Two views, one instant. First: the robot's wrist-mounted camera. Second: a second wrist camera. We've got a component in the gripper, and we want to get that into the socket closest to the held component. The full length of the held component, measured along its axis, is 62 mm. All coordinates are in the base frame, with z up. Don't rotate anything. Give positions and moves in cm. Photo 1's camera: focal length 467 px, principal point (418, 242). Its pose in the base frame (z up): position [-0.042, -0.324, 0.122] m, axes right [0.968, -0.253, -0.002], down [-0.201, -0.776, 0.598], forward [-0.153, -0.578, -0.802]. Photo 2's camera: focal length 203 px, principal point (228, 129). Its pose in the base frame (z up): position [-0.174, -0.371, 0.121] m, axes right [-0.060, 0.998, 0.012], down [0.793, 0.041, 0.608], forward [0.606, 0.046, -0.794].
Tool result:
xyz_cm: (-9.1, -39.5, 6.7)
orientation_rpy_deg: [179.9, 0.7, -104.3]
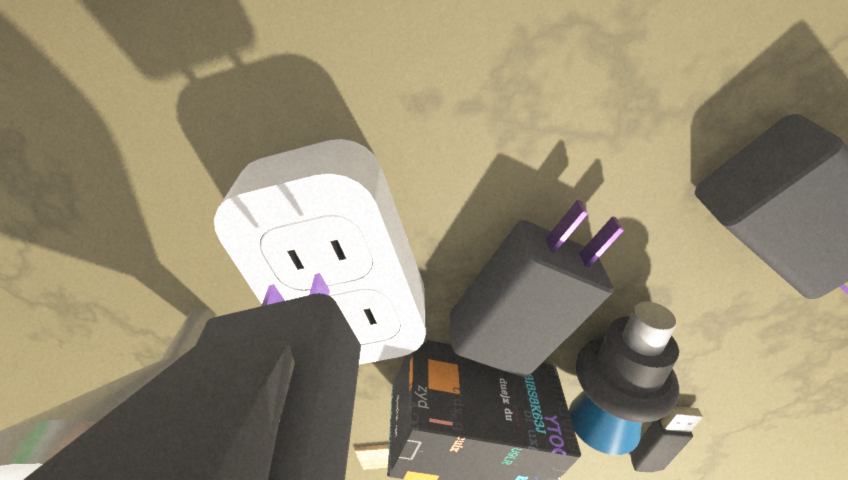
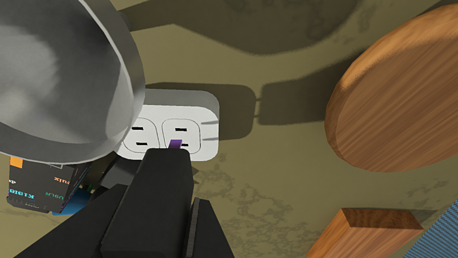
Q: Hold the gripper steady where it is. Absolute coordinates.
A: (-9.1, -39.5, 6.7)
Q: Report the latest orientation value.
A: [179.9, 0.7, -104.3]
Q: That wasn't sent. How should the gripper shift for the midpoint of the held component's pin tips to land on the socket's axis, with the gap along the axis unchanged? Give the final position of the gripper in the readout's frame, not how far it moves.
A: (-8.9, -39.5, 6.7)
